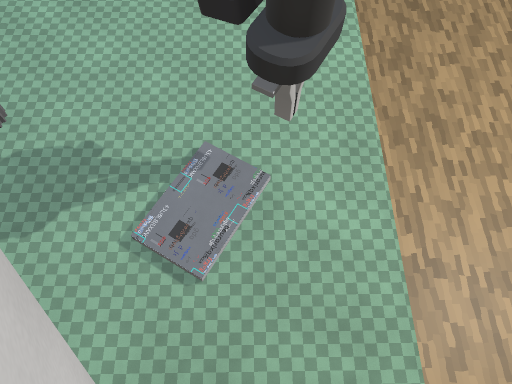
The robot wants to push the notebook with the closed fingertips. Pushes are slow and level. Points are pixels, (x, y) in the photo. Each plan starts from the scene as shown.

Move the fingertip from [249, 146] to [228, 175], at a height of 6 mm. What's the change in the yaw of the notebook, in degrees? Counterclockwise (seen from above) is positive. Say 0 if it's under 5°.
0

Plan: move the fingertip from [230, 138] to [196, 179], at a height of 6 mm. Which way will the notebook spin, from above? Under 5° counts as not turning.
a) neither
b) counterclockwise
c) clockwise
b

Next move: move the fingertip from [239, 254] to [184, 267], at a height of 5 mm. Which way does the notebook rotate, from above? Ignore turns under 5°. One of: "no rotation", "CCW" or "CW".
CW

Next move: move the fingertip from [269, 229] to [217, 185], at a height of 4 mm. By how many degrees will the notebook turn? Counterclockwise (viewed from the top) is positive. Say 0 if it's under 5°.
28

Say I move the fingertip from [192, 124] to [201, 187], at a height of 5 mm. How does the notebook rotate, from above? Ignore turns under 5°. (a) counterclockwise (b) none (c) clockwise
c

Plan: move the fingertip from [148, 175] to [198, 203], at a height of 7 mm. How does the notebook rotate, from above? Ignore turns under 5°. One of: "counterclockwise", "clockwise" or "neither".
neither
